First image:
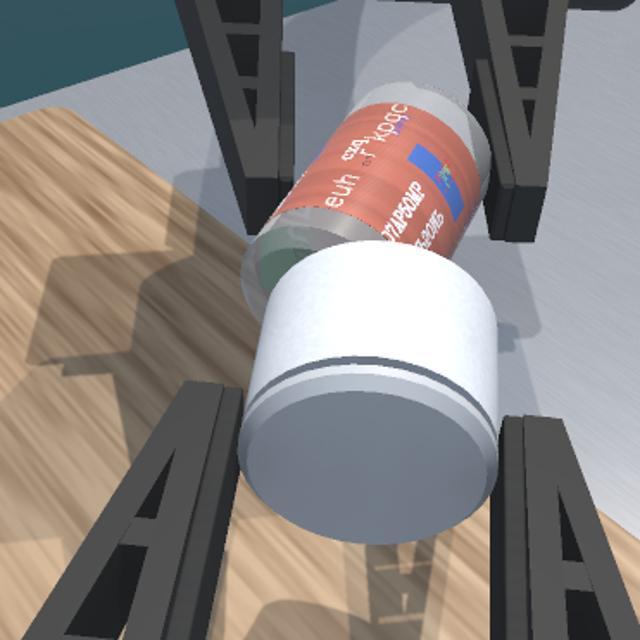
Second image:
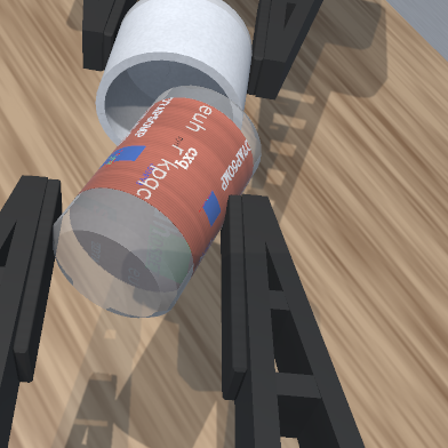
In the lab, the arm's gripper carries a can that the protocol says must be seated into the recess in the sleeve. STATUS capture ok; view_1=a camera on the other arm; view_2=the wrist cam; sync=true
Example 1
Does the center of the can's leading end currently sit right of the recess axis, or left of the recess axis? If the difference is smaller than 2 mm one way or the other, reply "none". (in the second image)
right
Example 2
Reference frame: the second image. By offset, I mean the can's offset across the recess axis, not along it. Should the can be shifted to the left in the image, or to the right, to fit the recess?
It should be shifted to the left.
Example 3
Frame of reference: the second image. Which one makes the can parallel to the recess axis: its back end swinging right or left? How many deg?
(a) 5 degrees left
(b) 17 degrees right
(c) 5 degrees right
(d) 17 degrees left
b
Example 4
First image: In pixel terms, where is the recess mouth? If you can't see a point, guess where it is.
(380, 334)
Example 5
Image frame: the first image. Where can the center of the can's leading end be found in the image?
(317, 312)
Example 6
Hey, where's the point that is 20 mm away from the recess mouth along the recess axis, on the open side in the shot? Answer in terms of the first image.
(390, 240)
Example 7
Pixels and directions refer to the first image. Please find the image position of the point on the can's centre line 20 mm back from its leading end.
(371, 228)
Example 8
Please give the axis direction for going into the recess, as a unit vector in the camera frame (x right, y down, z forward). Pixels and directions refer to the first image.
[-0.07, 0.77, -0.64]
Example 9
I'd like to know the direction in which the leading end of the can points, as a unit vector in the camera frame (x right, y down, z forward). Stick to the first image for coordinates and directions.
[-0.36, 0.71, -0.60]
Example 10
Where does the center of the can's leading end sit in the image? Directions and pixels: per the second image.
(207, 132)
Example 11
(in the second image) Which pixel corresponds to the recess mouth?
(167, 115)
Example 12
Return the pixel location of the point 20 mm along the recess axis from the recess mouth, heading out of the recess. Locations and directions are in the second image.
(150, 183)
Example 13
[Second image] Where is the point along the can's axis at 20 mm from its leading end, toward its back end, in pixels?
(163, 194)
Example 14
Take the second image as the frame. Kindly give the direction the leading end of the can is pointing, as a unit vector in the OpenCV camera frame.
[0.47, -0.67, 0.57]
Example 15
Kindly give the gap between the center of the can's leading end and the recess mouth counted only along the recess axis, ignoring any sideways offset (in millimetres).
3.2
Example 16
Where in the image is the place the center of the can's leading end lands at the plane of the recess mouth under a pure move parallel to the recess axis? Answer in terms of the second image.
(209, 122)
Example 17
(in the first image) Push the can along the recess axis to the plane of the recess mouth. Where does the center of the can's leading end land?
(314, 329)
